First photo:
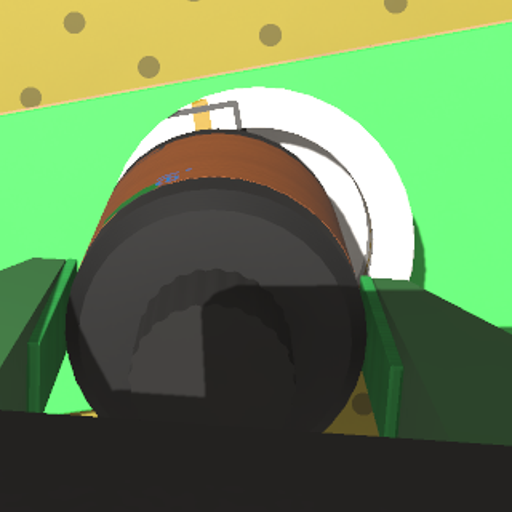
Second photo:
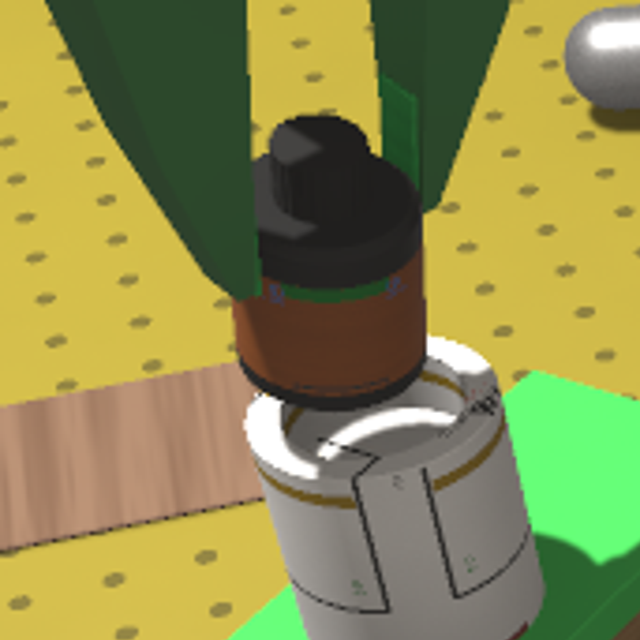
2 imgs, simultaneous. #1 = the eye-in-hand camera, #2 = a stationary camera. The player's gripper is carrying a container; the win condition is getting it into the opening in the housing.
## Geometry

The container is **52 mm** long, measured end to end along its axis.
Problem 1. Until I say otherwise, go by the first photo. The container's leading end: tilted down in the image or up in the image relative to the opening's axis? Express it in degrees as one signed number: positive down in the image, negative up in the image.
-11

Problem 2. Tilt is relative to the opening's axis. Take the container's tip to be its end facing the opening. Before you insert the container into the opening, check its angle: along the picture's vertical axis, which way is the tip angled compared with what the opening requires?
Up

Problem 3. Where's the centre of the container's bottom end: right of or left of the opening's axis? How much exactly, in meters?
0.006 m left

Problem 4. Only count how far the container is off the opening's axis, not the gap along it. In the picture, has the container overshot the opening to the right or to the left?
It has overshot to the left.

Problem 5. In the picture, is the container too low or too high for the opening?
It's too high in the picture.

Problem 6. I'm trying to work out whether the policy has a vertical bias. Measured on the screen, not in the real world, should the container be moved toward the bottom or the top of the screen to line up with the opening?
Bottom
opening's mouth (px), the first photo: (257, 240)
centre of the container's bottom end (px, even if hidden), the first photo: (219, 241)
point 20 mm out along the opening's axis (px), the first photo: (253, 254)
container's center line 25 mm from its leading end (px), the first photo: (216, 297)
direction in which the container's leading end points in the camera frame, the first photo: [0.08, -0.22, 0.97]
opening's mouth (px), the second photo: (372, 404)
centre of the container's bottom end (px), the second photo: (333, 358)
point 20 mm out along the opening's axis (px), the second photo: (351, 321)
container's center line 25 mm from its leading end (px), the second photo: (326, 258)
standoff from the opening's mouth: 0.014 m
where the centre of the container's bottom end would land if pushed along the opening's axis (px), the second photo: (348, 415)
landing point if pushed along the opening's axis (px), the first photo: (224, 233)

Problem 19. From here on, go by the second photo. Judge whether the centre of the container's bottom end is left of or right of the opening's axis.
left

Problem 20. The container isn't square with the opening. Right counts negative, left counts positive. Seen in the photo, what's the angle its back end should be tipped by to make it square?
9°

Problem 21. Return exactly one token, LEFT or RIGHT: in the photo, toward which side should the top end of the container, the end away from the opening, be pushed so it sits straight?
LEFT

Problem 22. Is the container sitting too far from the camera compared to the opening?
No

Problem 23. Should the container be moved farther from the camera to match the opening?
Yes
